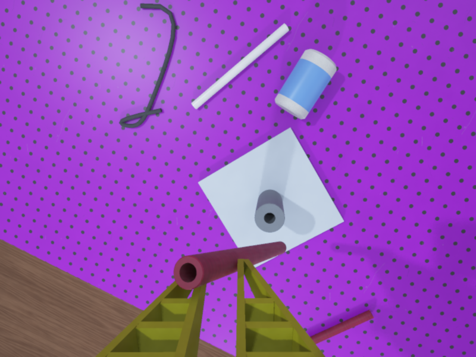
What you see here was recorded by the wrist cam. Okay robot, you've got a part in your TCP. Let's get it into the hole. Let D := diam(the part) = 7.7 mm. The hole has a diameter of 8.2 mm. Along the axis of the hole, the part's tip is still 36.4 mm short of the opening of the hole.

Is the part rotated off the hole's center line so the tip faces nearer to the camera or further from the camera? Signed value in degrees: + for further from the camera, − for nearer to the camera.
18

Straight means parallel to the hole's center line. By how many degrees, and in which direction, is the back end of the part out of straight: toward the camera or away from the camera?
18°, toward the camera

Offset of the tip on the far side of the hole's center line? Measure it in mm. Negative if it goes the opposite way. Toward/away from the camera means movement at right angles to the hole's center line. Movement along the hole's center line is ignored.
8.2

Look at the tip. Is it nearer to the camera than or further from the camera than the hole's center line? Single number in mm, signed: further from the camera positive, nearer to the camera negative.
8.2

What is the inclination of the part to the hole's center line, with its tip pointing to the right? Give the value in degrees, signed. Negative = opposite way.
11

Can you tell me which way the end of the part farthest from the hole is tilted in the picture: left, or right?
Left

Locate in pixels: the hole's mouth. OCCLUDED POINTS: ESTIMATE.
(269, 218)

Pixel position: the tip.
(280, 247)

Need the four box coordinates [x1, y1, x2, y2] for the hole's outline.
[263, 212, 275, 223]

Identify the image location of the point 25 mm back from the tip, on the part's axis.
(272, 249)

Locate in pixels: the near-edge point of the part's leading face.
(280, 241)

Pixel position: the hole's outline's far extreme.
(269, 223)

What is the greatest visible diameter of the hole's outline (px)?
12

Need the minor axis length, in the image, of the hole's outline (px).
11

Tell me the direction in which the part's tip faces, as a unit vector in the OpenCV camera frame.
[0.29, 0.15, 0.94]

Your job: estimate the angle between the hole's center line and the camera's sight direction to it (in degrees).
16

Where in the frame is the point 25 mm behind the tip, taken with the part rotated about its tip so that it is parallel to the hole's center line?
(281, 265)

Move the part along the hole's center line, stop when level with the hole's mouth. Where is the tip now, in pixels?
(278, 229)
